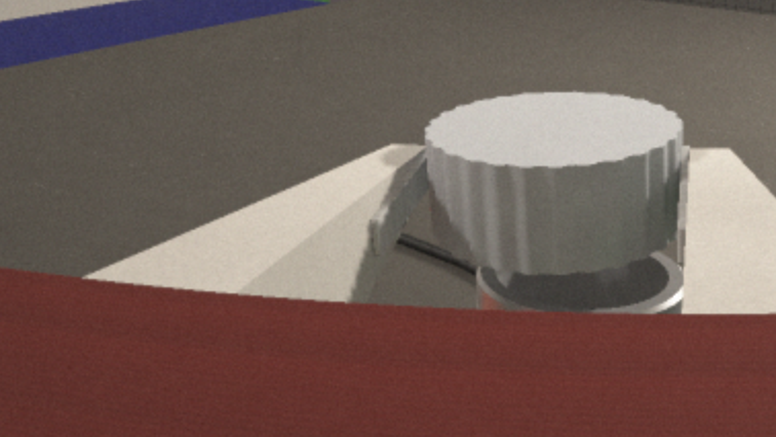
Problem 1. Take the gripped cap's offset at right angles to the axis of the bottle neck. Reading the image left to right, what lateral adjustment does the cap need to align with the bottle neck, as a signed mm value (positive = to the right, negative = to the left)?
+3.7 mm
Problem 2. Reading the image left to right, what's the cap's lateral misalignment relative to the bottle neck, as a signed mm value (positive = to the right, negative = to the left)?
-3.7 mm
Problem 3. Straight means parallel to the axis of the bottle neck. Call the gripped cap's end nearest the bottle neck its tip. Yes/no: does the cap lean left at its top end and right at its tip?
yes
